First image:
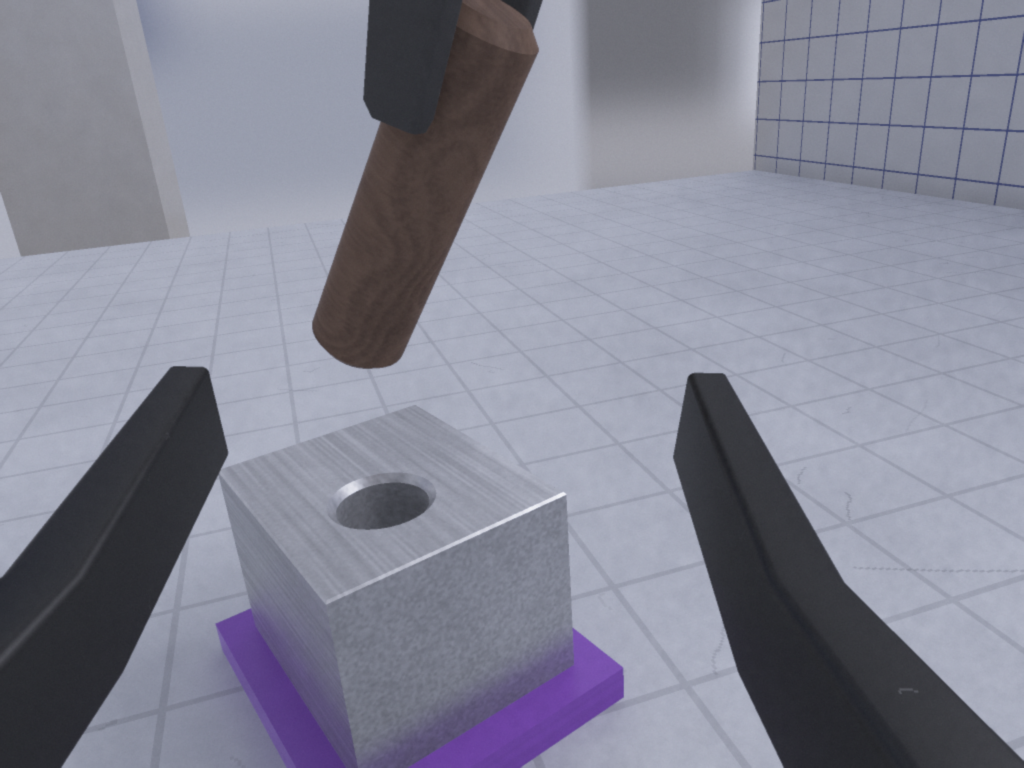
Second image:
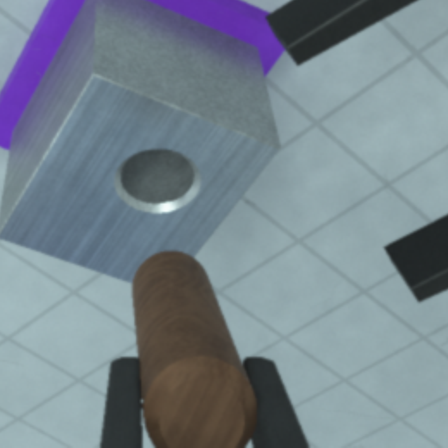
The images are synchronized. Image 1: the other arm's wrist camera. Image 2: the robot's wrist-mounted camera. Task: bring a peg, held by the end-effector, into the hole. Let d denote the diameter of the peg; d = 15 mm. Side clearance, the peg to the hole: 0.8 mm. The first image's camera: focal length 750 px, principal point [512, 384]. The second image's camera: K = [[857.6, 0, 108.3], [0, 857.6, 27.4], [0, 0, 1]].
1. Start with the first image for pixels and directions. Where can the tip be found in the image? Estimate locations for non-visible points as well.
[355, 345]
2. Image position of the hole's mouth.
[381, 499]
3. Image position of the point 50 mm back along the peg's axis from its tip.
[474, 42]
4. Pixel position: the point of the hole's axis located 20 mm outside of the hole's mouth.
[365, 395]
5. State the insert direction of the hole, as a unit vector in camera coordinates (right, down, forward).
[0.07, 0.92, 0.38]
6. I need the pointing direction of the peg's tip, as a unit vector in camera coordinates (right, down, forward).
[-0.41, 0.71, 0.57]
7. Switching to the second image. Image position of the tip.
[170, 286]
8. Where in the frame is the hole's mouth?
[157, 181]
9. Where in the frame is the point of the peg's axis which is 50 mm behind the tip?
[198, 404]
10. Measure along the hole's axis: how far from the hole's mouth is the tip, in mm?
29 mm
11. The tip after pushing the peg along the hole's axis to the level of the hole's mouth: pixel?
[163, 179]
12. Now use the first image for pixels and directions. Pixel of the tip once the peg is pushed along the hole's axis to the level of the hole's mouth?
[379, 503]
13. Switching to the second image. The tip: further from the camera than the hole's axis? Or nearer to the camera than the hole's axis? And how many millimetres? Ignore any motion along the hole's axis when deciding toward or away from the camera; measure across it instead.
Nearer, 1 mm
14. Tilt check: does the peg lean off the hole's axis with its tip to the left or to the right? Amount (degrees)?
Left, 3 degrees
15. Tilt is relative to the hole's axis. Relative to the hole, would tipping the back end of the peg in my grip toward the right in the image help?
No
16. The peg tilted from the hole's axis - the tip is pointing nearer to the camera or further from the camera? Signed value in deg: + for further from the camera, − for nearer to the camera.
32
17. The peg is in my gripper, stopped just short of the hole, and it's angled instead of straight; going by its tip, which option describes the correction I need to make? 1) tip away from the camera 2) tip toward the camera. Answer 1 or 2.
2
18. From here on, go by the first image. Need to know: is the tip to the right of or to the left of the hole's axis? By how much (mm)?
0 mm
